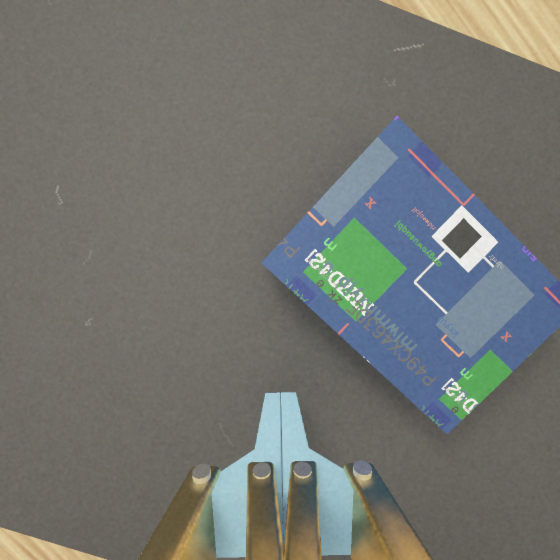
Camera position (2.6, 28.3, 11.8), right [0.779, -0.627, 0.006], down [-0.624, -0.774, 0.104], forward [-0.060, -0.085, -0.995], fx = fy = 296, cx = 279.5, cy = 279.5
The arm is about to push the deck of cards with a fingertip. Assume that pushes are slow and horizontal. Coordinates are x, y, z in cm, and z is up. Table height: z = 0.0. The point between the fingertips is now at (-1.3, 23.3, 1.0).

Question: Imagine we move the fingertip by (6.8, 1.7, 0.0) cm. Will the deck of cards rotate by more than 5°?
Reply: Yes
